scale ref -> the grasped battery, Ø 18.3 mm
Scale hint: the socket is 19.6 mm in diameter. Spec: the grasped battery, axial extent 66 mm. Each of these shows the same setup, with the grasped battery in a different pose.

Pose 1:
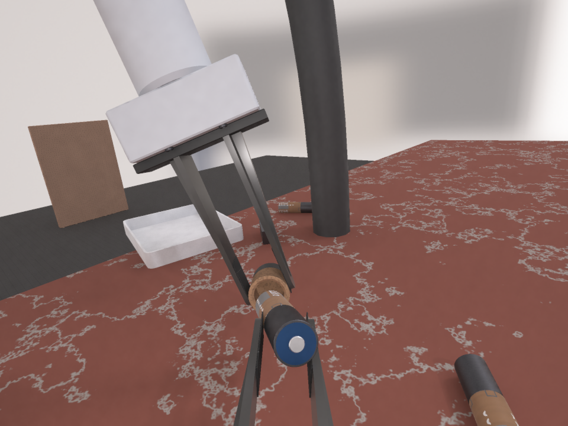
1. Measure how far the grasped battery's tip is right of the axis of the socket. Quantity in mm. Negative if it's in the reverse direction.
+2
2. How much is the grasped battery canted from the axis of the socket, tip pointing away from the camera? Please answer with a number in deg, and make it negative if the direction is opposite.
+12
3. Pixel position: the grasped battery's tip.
(270, 306)
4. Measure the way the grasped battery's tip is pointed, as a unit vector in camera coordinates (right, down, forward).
[-0.19, 0.06, 0.98]

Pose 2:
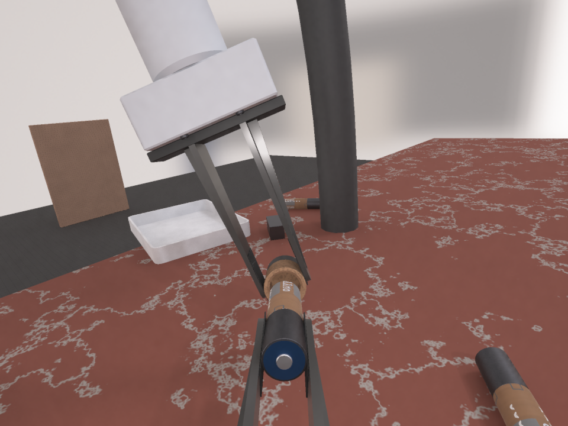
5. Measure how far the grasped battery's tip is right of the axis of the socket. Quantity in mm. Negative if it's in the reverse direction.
0
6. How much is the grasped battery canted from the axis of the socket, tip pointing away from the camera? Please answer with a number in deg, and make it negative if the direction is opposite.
0
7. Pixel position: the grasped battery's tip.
(285, 295)
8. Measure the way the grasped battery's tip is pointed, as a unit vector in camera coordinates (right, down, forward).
[0.01, -0.13, 0.99]

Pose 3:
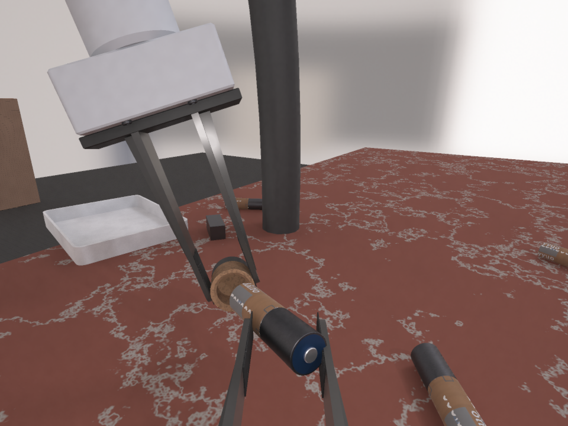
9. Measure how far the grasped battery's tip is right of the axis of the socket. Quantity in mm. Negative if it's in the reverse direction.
+6
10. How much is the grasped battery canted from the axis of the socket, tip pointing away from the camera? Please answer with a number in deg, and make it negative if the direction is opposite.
-2
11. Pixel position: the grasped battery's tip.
(244, 298)
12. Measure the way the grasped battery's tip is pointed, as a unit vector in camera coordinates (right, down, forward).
[-0.51, -0.12, 0.85]

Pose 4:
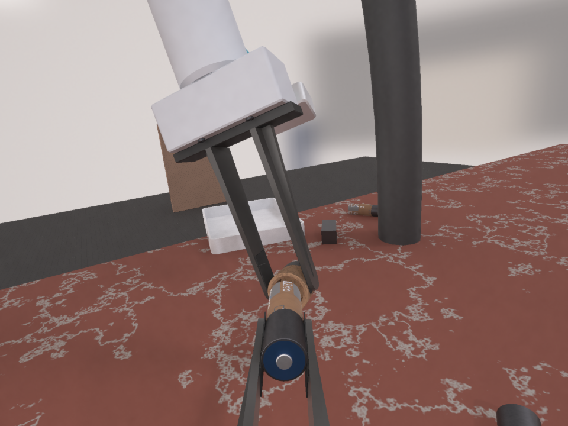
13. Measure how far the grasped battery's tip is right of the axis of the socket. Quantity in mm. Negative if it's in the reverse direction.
+2
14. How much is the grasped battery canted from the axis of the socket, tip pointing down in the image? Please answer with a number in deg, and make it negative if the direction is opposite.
0
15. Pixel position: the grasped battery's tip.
(285, 295)
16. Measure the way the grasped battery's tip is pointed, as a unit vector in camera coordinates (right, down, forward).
[0.01, -0.13, 0.99]
